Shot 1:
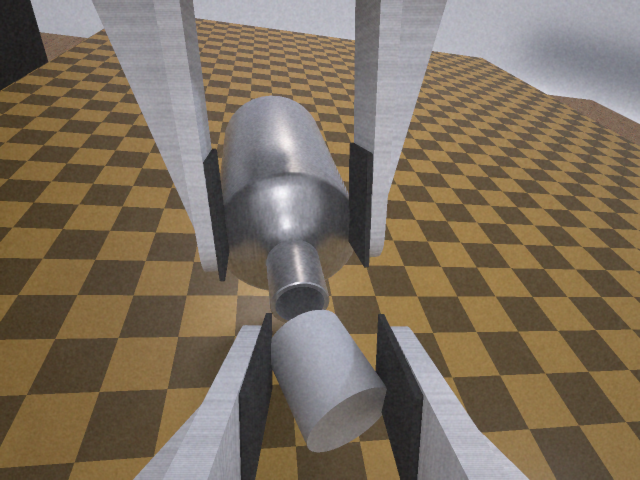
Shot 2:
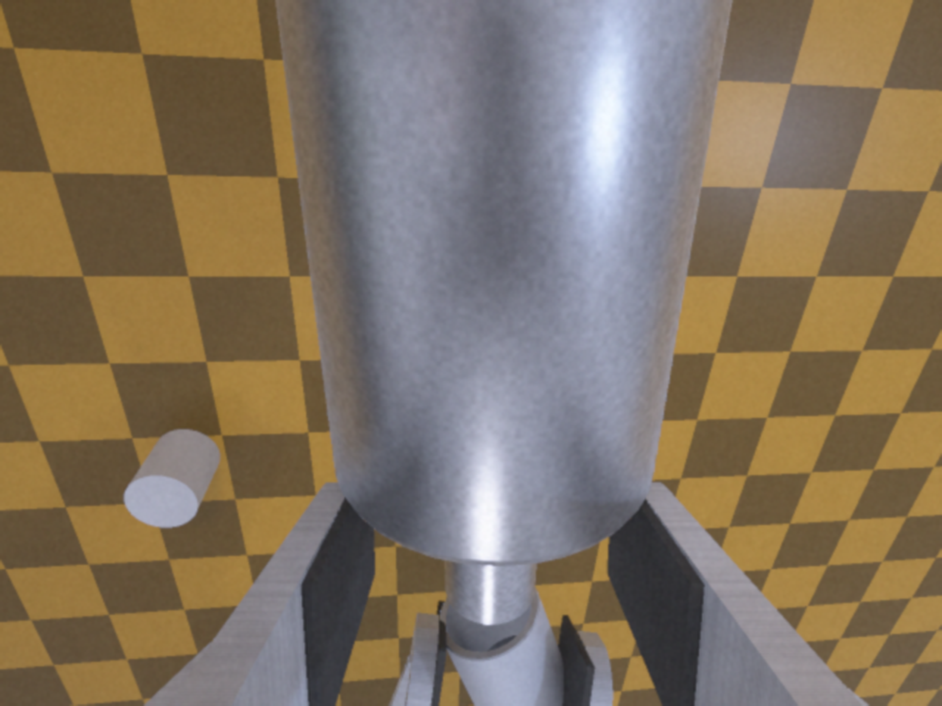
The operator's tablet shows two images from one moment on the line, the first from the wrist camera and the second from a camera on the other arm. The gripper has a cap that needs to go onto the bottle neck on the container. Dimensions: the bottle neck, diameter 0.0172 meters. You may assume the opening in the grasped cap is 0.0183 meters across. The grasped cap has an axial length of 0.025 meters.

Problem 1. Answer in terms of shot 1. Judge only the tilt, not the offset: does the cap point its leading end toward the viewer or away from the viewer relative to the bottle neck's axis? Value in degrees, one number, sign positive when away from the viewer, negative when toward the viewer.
-3
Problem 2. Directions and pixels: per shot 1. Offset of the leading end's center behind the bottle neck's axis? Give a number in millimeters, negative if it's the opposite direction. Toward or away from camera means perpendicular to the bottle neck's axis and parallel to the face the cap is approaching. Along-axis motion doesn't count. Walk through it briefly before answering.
Shot 1: leading end at [304, 339], bottle neck at [300, 304]
Shot 2: leading end at [488, 609], bottle neck at [489, 587]
Let g be the gap along the axis, d the offset away from shot 1's camera, and s the offset to the right in shot 1
s ≈ -0.5 mm
In shot 1 it looks 9.2 mm out along the axis: 0.73 g + 0.68 d = 9.2
In shot 2 it looks 4.3 mm out along the axis: 0.67 g - 0.74 d + 0.04 s = 4.3
Solving: g = 9.8 mm, d = 3.0 mm
Final answer: 3.0
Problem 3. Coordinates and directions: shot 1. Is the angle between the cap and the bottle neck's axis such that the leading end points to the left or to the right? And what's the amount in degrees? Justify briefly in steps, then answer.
Leading end at [304, 339]
20 mm back along its center line: [340, 403]
If it were straight, that would be at [315, 410]
The difference has a component of 26.1 px to the right
At about 4.37 px/mm, that's 26.1 / 4.37 = 6.0 mm
Its tail end leans asin(6.0 / 20) = 17° that way, so its leading end points to the left
Final answer: left, 17°
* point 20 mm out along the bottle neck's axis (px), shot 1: [310, 364]
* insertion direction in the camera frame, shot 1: [-0.17, -0.58, 0.79]
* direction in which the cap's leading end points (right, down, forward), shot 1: [-0.46, -0.54, 0.71]
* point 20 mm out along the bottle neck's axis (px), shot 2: [488, 657]
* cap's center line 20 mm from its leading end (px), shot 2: [514, 670]
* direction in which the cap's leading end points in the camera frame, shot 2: [-0.30, -0.87, -0.40]
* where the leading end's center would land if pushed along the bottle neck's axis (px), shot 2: [488, 574]
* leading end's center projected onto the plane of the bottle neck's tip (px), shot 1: [299, 312]
